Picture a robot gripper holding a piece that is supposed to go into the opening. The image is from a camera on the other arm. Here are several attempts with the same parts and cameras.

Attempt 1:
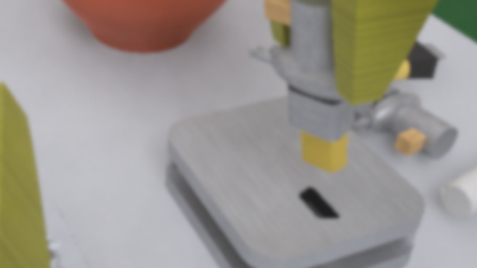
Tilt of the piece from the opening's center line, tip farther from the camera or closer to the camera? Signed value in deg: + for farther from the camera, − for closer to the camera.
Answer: 7
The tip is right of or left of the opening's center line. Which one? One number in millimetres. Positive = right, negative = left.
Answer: -1.3

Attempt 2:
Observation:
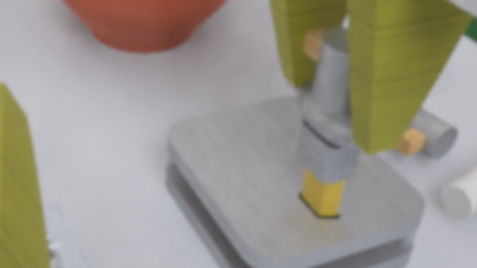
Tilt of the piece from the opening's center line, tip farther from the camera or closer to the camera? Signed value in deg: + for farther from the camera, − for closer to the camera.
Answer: 0
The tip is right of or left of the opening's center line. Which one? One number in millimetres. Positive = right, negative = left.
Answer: 0.0

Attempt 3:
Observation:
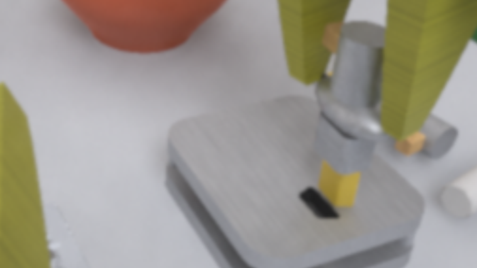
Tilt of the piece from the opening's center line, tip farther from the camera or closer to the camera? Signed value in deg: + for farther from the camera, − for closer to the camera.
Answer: 0
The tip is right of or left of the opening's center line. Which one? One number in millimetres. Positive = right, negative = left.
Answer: 4.6

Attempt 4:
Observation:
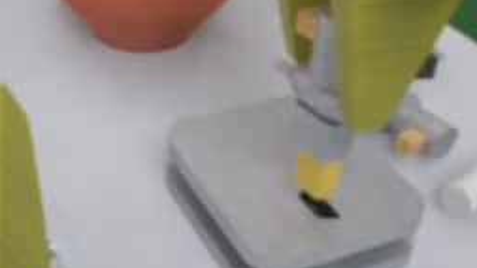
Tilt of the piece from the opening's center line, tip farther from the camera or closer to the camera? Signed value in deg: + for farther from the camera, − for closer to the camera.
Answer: -3
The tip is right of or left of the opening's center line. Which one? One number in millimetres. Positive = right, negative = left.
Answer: -3.2
